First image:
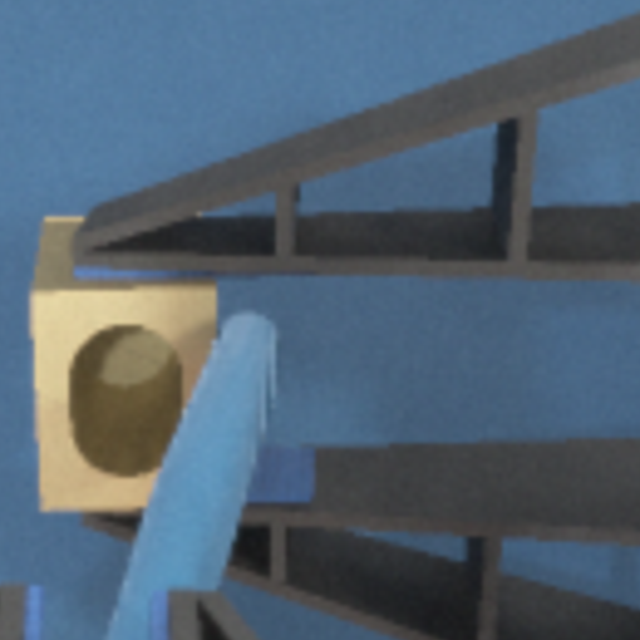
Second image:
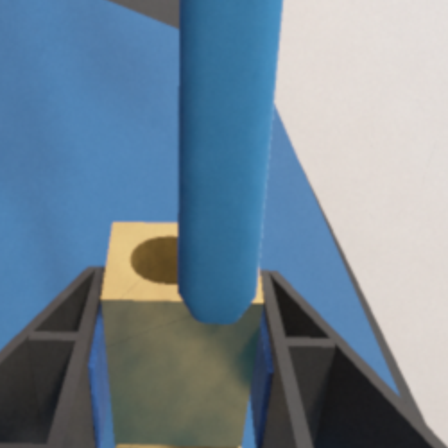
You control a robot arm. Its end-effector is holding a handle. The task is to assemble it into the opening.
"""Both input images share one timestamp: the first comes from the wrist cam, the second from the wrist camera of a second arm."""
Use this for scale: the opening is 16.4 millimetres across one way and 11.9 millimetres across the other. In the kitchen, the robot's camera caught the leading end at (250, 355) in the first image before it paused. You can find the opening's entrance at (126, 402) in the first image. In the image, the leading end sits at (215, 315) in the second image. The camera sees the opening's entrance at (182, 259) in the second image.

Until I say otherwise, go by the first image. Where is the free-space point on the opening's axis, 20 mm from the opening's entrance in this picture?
(128, 463)
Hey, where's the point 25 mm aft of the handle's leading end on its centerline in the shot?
(223, 432)
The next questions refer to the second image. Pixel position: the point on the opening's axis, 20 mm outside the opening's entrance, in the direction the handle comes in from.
(186, 141)
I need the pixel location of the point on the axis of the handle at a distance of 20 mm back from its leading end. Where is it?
(222, 179)
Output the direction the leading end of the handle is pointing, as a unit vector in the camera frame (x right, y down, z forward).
[0.00, 0.82, 0.57]
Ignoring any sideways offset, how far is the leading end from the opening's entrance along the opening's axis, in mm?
0 mm
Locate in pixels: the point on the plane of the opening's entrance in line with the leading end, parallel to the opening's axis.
(215, 318)
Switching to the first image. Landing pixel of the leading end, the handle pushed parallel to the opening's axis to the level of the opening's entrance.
(250, 353)
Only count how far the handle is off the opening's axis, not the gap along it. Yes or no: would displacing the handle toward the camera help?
No
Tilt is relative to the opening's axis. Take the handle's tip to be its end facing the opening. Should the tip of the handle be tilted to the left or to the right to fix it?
The tip should be tilted to the left.
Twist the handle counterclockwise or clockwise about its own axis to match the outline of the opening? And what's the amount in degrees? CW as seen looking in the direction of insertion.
3.3 degrees counterclockwise
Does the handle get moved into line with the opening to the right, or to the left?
left
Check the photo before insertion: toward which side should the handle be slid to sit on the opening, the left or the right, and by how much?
The left, 13 mm
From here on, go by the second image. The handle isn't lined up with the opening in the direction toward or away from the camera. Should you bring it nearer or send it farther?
Farther
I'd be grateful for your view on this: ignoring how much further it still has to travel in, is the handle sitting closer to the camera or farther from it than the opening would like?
closer
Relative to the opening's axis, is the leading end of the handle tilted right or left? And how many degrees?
1.1 degrees right
